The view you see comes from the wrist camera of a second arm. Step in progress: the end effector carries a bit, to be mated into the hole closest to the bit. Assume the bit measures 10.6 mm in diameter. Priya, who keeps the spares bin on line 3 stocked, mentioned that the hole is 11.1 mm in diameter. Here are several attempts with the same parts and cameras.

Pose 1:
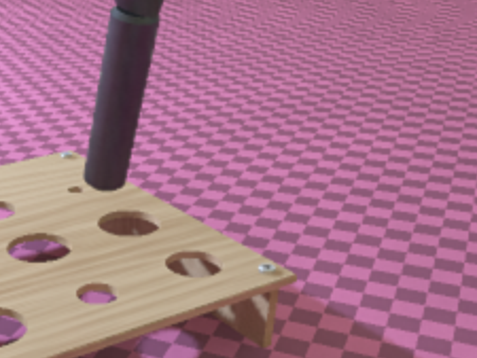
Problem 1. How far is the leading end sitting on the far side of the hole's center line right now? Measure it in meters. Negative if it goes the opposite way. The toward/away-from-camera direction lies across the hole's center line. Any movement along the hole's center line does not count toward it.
0.0064
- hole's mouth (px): (97, 293)

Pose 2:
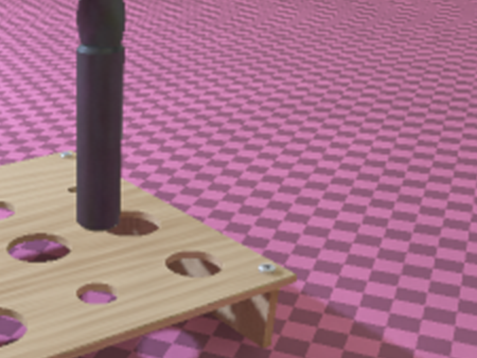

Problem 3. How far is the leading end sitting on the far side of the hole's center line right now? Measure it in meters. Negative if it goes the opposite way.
0.0002
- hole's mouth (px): (97, 293)

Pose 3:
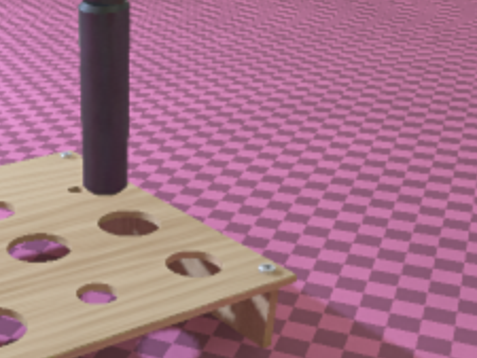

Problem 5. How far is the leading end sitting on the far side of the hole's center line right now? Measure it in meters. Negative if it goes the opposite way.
-0.0018
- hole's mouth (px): (97, 293)

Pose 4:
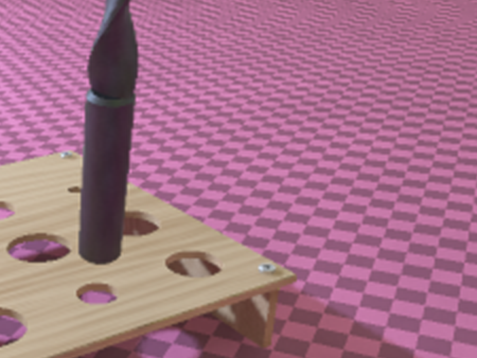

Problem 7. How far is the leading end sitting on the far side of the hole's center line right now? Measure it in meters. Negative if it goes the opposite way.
-0.0024
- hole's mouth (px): (97, 293)
